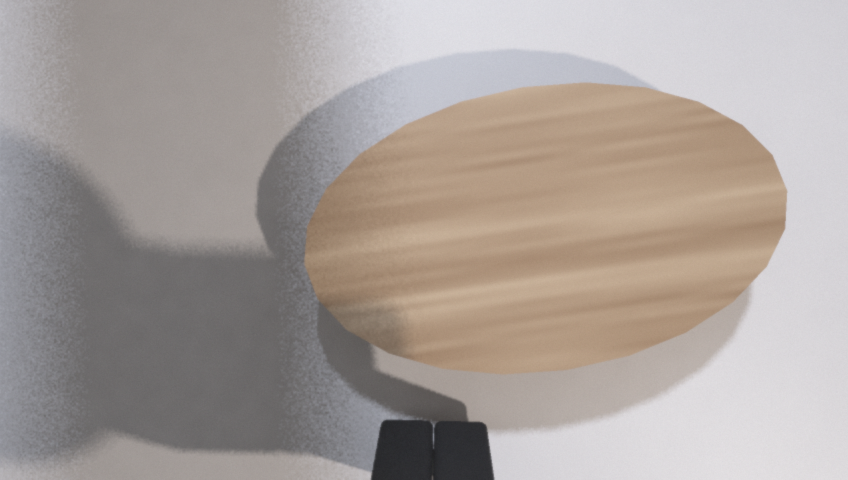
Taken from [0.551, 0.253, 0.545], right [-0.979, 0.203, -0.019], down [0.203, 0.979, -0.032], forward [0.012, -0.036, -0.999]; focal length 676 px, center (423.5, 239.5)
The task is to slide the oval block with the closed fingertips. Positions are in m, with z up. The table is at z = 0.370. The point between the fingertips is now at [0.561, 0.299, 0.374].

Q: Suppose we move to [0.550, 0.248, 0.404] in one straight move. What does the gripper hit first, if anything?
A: The oval block

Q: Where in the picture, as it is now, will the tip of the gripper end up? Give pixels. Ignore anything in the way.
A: [435, 234]
